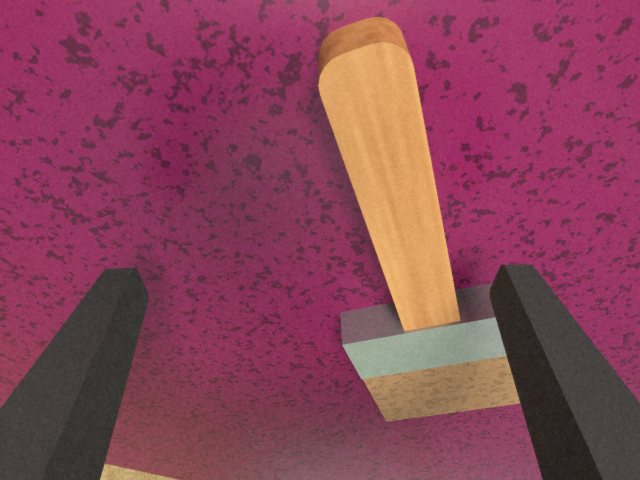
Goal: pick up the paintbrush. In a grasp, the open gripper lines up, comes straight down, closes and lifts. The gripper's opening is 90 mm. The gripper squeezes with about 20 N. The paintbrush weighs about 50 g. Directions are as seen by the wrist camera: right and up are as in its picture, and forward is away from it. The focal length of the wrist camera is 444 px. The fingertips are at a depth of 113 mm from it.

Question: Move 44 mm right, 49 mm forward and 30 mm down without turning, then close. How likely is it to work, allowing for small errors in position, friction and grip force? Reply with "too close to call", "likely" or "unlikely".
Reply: likely

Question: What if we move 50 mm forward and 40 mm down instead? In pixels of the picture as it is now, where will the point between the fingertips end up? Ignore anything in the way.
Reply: (319, 375)

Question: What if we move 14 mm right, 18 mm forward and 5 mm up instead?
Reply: (367, 257)

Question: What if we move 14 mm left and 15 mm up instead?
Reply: (263, 220)

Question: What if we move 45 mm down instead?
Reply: (320, 454)

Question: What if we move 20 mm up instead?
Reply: (319, 199)
